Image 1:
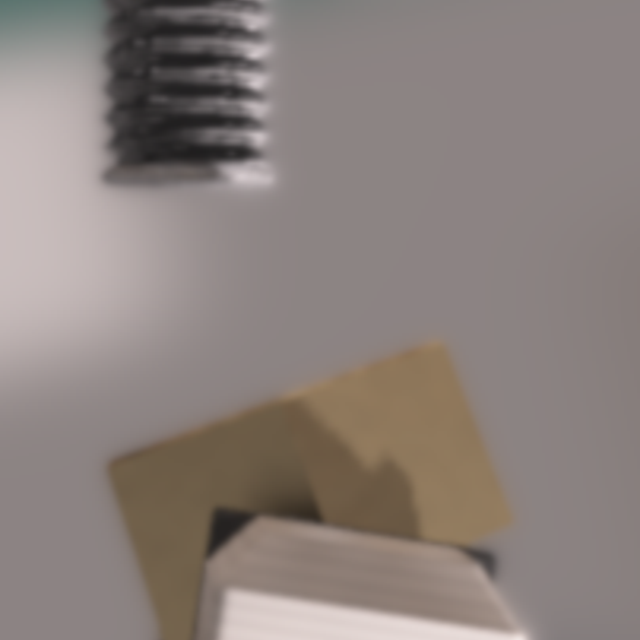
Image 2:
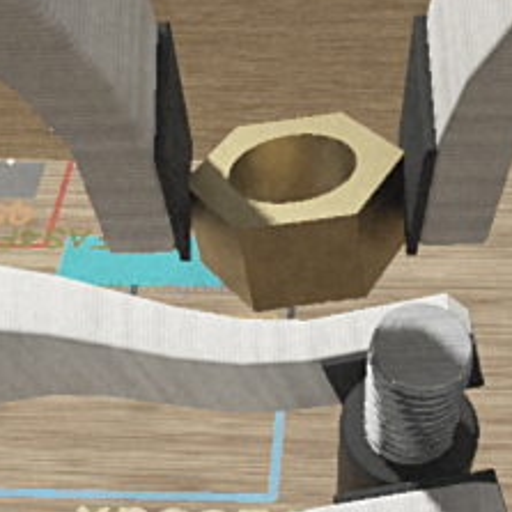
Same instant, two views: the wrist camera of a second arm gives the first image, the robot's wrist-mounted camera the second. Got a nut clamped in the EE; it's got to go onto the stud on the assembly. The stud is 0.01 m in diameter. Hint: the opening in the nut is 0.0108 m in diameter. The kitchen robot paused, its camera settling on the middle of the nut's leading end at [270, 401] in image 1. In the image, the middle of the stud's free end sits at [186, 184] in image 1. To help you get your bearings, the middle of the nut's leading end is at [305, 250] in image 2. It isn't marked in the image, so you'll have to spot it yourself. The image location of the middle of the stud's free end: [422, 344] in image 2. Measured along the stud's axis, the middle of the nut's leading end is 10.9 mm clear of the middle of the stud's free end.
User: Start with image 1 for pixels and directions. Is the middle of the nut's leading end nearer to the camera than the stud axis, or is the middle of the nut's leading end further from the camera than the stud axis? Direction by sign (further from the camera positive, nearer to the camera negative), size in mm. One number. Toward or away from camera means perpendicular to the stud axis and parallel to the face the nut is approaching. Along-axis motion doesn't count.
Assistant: -10

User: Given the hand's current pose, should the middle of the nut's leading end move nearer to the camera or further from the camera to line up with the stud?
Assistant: further

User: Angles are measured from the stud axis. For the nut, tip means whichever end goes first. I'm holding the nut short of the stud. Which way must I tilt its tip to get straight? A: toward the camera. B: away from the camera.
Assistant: A

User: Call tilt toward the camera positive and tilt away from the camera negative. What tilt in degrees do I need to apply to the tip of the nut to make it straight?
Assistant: +5°

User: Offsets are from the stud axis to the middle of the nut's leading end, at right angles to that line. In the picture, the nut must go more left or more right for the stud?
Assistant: More left

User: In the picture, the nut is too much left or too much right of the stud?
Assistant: Too much right
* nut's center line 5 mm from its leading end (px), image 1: [307, 504]
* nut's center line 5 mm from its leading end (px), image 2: [298, 202]
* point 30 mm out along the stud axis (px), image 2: [455, 131]
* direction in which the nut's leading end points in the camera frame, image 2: [0.13, 0.76, 0.64]
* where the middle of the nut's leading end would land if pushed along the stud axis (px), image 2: [307, 316]
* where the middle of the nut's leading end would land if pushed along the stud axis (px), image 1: [268, 170]

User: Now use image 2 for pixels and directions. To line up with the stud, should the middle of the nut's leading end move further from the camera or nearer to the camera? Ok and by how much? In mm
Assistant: 2 mm nearer

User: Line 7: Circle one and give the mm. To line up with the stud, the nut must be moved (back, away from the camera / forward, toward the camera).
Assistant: Forward, toward the camera, 2 mm
